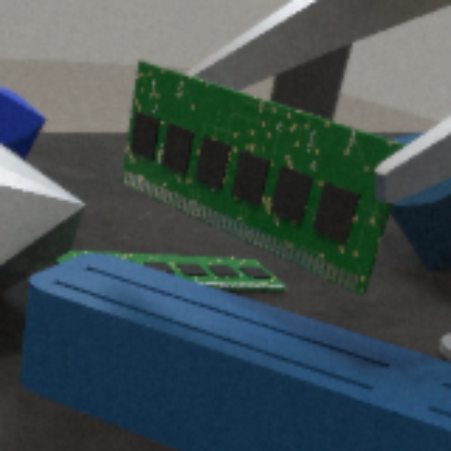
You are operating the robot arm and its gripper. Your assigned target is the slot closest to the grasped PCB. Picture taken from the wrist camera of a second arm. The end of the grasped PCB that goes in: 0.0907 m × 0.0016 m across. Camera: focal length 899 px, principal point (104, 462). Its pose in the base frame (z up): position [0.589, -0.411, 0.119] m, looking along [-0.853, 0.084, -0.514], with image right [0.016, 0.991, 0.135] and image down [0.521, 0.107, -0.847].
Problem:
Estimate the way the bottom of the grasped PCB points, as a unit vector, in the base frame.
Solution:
[0.00, 0.00, -1.00]
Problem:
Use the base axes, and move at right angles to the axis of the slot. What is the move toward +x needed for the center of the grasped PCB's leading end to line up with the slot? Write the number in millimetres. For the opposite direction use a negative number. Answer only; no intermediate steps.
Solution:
0
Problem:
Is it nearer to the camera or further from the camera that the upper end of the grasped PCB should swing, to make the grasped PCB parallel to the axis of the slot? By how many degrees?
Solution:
0 degrees
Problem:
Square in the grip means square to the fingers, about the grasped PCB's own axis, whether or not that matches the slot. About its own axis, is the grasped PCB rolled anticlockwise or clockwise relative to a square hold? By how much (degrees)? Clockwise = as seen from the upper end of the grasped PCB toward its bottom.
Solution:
anticlockwise, 6 degrees
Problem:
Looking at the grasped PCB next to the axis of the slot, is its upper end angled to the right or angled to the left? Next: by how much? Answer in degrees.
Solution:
0 degrees
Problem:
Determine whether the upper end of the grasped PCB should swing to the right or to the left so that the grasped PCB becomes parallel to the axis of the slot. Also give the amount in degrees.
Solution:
0 degrees
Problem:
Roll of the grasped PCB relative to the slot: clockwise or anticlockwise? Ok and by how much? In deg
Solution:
clockwise, 23 degrees
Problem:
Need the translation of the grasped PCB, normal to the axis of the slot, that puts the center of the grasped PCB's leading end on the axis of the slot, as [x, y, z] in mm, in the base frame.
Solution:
[0.3, 4.4, 0.0]
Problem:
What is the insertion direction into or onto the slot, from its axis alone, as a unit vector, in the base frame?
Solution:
[0.00, 0.00, -1.00]
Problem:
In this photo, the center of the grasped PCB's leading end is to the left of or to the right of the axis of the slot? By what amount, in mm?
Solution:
left, 4 mm
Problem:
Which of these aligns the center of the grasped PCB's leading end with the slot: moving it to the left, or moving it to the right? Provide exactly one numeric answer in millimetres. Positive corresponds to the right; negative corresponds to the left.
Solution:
4
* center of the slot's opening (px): (227, 313)
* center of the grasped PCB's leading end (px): (228, 232)
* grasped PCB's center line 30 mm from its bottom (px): (253, 112)
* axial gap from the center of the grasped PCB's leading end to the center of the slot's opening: 22 mm
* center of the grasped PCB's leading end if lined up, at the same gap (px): (245, 234)
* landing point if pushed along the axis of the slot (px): (211, 311)
